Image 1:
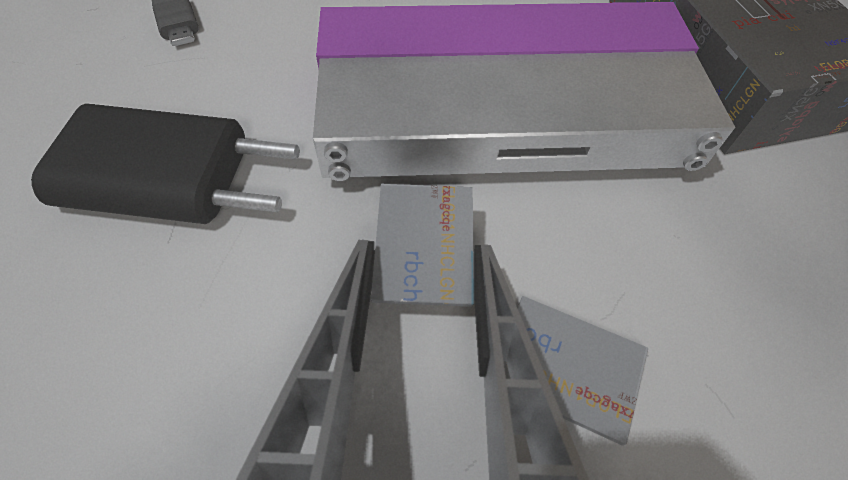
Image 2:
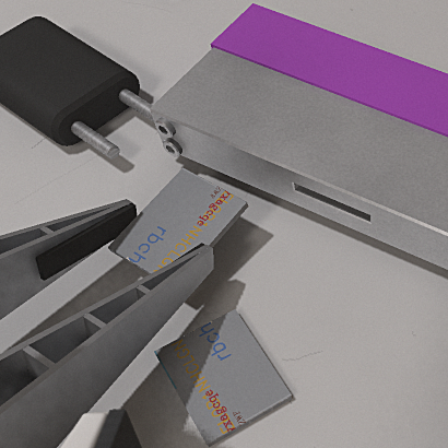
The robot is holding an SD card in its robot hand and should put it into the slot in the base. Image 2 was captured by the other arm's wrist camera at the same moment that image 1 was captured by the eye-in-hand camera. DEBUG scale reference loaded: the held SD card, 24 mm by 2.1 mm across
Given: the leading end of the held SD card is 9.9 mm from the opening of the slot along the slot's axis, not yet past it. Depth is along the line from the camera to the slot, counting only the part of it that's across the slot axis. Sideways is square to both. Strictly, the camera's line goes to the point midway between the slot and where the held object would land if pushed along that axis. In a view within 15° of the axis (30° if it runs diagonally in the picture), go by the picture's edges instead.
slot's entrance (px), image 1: (544,153)
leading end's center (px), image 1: (426,187)
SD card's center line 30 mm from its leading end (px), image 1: (422,295)
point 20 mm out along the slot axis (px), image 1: (558,212)
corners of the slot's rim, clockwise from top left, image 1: (499,150), (590,147), (587,155), (497,158)
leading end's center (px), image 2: (215,186)
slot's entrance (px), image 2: (331,203)
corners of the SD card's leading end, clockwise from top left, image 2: (183,167), (247,201), (248,206), (185,171)
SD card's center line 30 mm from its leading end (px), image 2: (145,263)
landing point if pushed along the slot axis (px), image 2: (235,164)
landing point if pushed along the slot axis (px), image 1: (424,158)
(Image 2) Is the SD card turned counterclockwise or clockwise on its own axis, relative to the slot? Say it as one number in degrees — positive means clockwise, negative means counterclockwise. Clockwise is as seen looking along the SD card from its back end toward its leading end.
-0.5
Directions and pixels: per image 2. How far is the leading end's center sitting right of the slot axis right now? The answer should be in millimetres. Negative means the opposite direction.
-28
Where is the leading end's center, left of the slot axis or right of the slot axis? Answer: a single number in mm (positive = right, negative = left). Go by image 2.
-28
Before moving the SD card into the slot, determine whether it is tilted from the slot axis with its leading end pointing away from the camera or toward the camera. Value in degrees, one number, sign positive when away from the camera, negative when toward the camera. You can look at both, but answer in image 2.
-8.0
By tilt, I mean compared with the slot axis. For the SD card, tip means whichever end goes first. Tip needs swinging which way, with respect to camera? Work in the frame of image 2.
Away from the camera.
